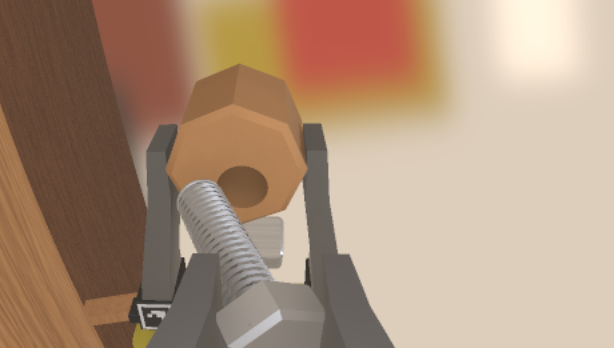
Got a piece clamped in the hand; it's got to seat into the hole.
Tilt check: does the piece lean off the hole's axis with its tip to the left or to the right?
Left

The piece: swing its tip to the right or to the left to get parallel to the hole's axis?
Right

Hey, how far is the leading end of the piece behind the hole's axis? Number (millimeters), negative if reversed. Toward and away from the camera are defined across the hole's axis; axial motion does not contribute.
+2

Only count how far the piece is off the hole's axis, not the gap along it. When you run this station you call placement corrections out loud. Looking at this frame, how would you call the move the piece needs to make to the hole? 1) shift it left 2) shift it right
2

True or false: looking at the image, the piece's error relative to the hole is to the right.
False
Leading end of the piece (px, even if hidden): x=198, y=198
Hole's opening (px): x=242, y=187
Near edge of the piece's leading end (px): x=200, y=179
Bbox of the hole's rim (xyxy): [216, 166, 267, 207]
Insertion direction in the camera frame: [0.01, -0.64, 0.77]
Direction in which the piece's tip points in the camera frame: [-0.39, -0.61, 0.69]
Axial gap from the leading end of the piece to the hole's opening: 6 mm
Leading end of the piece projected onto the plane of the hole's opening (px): x=201, y=187
